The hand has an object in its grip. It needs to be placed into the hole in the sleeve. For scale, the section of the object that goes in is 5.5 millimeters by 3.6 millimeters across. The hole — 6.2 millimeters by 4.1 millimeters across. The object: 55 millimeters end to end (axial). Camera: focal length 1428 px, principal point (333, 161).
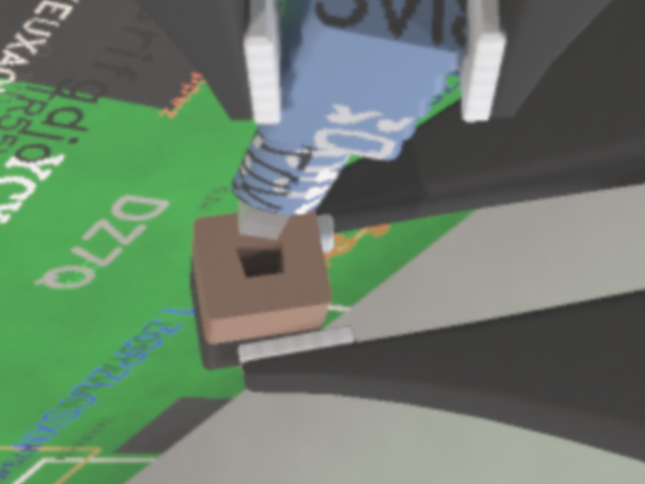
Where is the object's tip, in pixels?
(258, 223)
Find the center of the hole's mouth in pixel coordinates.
(262, 260)
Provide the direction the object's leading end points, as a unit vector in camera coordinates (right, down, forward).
[-0.25, 0.41, 0.88]
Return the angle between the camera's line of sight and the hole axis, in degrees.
20.3
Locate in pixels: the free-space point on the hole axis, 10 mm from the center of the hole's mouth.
(268, 231)
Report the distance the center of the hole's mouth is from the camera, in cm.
17.9 cm
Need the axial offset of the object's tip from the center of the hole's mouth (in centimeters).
1.4
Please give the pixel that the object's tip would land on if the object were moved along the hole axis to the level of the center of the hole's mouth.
(251, 262)
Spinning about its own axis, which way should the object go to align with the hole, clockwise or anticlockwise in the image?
It should go anticlockwise.
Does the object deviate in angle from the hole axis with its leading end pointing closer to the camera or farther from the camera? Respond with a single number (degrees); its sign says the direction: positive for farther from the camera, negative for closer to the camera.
-2.0
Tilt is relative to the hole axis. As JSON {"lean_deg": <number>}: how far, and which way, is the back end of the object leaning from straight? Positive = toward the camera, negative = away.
{"lean_deg": -2.0}
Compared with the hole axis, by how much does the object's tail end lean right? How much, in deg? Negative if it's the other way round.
7.7
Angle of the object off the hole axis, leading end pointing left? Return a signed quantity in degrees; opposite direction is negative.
7.7
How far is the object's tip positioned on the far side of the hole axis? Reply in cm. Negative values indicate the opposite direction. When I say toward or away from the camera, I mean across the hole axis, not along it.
-0.1
